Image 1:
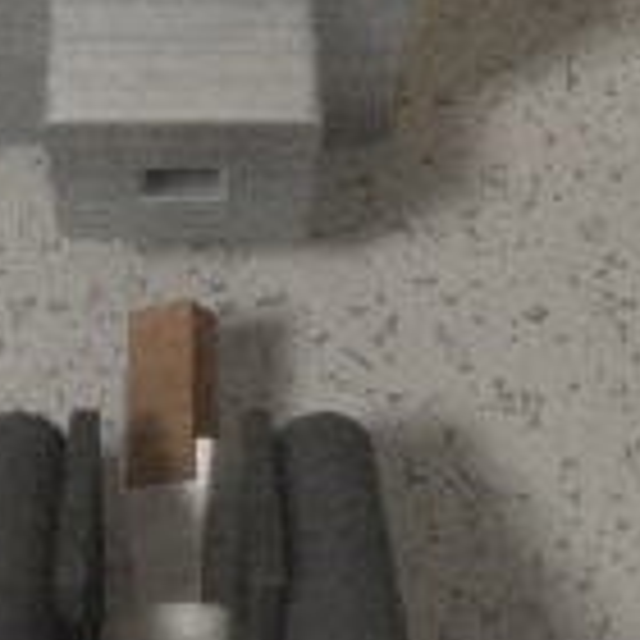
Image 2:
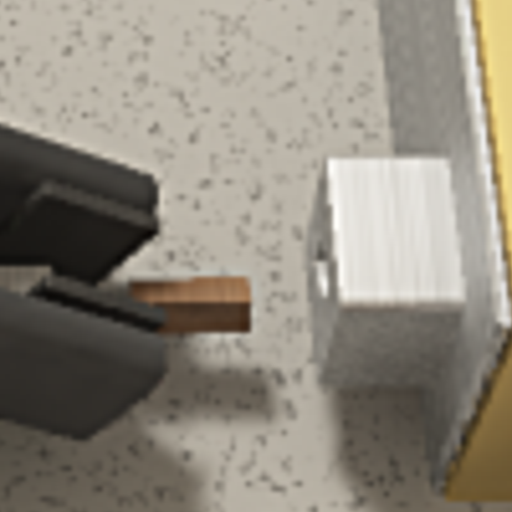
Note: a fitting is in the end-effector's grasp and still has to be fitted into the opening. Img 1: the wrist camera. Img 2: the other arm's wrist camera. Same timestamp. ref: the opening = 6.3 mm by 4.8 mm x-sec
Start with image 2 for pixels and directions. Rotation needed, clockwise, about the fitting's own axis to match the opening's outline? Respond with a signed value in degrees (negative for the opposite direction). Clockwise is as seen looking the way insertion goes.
+28.8
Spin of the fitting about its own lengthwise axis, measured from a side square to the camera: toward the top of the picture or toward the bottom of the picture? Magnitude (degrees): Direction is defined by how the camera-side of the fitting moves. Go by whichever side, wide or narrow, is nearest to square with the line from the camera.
Can't tell exactly from this view: somewhere between 12.0° down and 60.0° down. A closer look or another angle would help.
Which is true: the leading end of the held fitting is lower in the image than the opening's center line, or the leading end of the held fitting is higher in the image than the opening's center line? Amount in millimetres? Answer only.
lower, 4 mm
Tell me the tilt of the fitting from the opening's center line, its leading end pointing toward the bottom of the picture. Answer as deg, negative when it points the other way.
-1.1
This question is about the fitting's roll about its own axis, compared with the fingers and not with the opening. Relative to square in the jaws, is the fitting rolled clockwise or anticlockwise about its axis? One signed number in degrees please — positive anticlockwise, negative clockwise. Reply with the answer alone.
+28.8
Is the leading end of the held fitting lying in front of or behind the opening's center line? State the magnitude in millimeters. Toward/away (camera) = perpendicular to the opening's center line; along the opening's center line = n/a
behind, 8 mm
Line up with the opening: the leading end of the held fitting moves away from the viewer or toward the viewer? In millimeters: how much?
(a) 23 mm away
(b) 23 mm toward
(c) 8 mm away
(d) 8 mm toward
d
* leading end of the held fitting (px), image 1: (172, 312)
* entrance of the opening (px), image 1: (182, 185)
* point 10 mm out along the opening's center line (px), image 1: (183, 300)
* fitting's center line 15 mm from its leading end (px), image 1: (171, 497)
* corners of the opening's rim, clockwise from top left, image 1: (142, 170), (223, 170), (221, 199), (143, 199)
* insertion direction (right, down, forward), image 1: [0.00, -0.85, 0.53]
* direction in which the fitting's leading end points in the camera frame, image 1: [0.01, -0.87, 0.50]
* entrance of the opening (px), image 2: (321, 273)
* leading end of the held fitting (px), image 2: (249, 304)
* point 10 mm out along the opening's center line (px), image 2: (235, 273)
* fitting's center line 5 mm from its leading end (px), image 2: (208, 305)
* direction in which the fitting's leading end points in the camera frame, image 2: [1.00, -0.02, -0.04]
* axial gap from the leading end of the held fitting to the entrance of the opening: 7 mm
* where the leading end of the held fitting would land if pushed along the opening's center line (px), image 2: (310, 304)
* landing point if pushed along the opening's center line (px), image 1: (172, 233)
